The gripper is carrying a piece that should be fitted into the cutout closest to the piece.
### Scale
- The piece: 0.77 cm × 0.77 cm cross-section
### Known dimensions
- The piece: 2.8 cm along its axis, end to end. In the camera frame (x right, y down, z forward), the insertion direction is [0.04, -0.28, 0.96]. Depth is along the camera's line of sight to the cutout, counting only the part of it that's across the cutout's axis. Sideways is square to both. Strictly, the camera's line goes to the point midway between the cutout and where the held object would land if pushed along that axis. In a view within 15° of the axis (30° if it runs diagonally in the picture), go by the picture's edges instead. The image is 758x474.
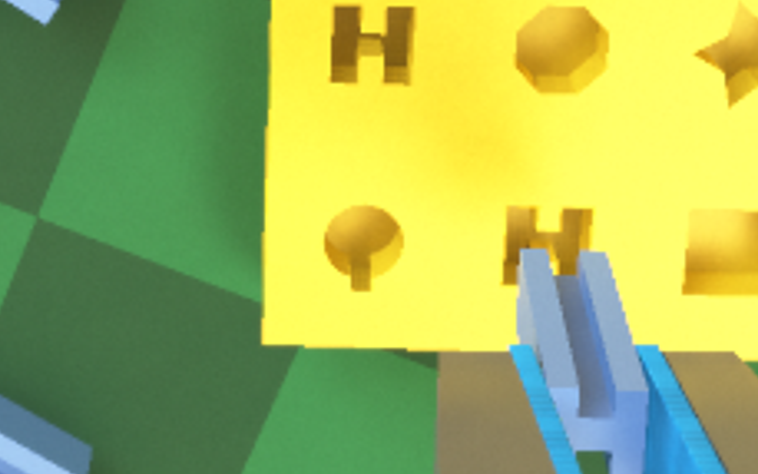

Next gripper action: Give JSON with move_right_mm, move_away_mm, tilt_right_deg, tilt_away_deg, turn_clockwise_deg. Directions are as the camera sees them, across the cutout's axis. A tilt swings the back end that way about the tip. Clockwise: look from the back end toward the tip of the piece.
{"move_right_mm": 0.2, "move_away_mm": 1.6, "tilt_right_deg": 3, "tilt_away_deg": 1, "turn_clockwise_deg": 1}
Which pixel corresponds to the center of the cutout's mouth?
(547, 247)
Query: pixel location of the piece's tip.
(560, 289)
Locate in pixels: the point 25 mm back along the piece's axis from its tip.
(591, 419)
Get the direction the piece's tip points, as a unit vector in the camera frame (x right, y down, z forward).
[0.09, -0.28, 0.96]
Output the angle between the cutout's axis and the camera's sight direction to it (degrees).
24°
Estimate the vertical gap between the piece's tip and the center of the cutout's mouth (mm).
13.2 mm
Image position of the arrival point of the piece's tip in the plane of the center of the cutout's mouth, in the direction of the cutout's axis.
(541, 234)
